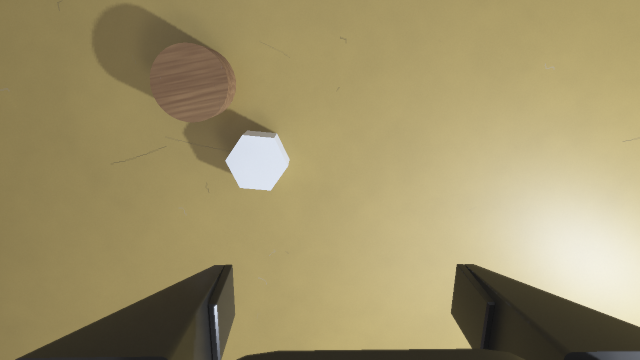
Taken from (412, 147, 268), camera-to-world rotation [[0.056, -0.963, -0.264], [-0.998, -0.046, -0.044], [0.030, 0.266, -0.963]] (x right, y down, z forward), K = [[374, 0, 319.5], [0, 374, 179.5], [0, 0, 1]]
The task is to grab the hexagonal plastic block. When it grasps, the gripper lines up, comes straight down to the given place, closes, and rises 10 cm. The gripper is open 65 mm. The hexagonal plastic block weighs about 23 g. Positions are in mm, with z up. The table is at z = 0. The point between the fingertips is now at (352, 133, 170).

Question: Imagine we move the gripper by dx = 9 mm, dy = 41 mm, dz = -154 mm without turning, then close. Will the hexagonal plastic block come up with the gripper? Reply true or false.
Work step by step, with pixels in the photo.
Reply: Open fingertips: (217, 150) and (313, 151)
Their height above the table: 16 mm
Way in: clear.
The fingers overlap it by 6 mm from their tips.
Width at the pads: 41 mm
Once gripped, the pads press on it about 10° from head-on.
Weight: about 23 g
Center of mass: (258, 159), 7 mm horizontally from the middle of where it's gripped
The pads can hold that.
Answer: true
